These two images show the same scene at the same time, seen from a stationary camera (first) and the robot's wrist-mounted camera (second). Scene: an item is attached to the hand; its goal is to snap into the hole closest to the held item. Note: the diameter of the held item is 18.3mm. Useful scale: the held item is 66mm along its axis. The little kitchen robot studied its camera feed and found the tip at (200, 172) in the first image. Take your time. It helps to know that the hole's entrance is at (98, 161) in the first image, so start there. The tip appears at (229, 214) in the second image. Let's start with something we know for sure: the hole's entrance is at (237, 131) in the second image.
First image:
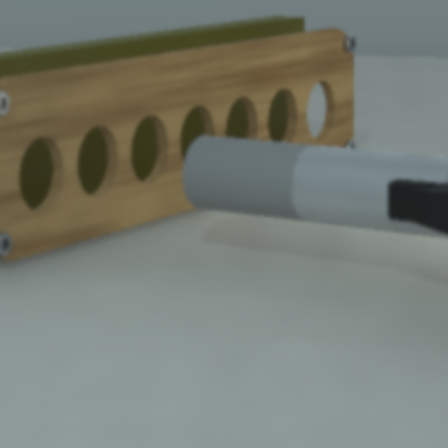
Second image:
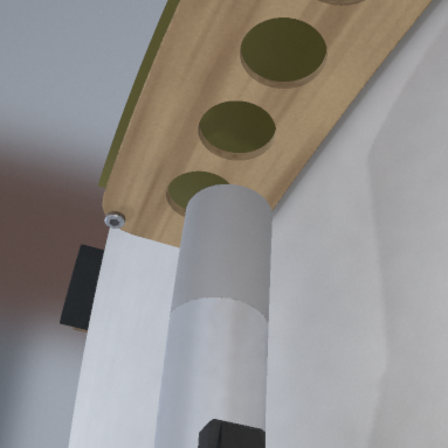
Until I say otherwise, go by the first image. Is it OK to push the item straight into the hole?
Yes. It's lined up and straight, so slide it straight in.
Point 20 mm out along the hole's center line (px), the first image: (164, 168)
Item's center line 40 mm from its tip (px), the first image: (353, 187)
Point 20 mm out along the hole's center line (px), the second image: (231, 184)
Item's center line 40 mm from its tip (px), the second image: (214, 378)
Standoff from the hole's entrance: 0.0302 m
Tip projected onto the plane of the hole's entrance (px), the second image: (238, 130)
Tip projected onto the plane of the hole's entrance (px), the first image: (98, 161)
